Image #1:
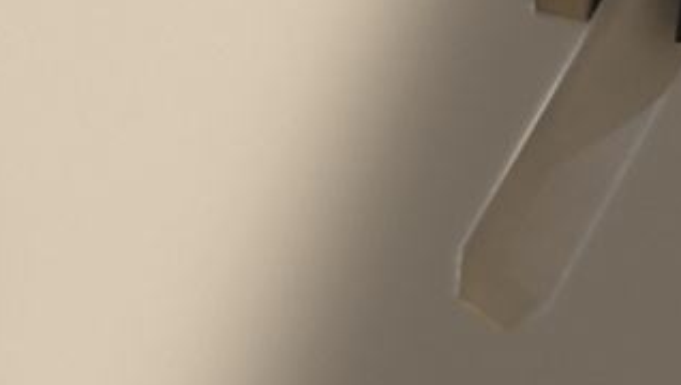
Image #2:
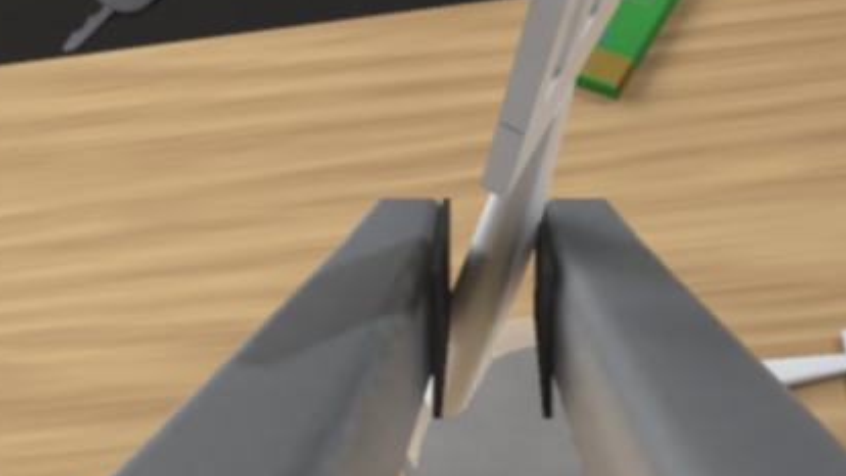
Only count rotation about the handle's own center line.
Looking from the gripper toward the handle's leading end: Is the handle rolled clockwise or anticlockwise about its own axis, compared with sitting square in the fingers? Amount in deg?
28 degrees clockwise
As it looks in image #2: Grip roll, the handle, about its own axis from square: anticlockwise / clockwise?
clockwise
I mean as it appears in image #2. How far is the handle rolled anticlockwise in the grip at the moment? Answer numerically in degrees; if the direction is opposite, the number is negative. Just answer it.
-28
